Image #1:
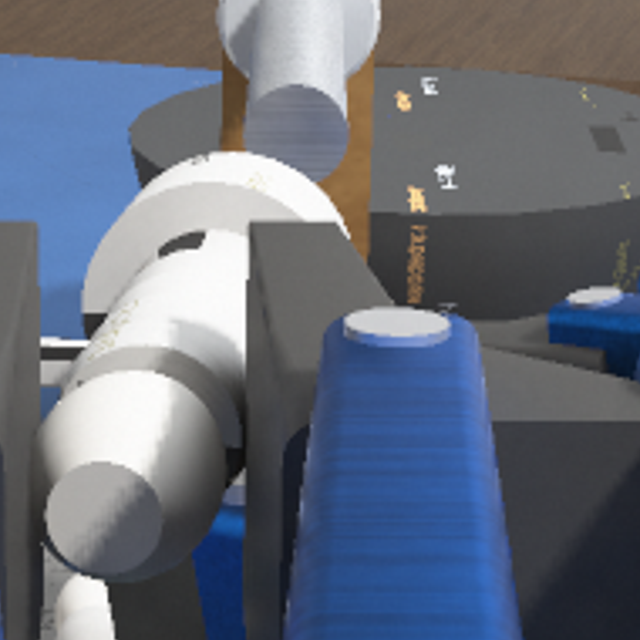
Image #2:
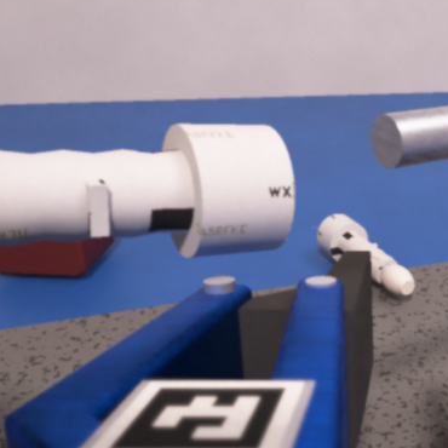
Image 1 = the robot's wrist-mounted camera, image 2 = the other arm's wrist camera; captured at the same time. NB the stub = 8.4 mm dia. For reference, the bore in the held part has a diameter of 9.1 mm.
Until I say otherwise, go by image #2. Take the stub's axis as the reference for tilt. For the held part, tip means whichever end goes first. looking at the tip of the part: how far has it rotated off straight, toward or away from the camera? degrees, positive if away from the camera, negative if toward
-2°
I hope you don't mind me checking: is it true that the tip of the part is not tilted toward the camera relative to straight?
No
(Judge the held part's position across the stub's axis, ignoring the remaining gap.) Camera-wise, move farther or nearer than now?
Nearer
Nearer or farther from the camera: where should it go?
nearer
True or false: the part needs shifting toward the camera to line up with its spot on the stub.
True
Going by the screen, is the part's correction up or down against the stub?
The correction is up on the screen.
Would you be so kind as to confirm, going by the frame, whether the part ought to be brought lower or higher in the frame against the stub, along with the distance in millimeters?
Higher, 4.1 mm
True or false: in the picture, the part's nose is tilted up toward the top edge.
False
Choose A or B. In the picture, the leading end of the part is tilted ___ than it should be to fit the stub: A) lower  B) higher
A
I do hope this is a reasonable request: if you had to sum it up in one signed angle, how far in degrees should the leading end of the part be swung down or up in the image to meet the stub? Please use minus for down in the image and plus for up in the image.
+7°
